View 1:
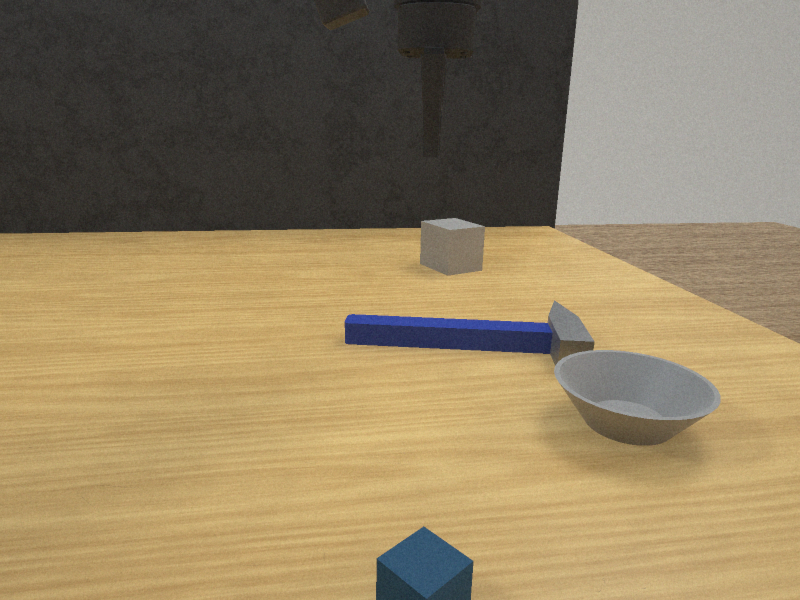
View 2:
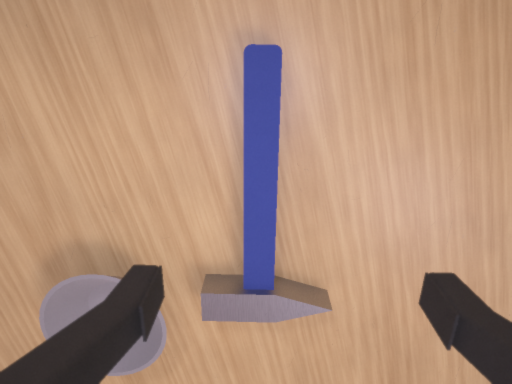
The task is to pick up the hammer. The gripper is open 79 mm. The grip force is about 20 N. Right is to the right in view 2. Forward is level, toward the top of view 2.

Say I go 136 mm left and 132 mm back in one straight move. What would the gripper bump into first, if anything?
Nothing
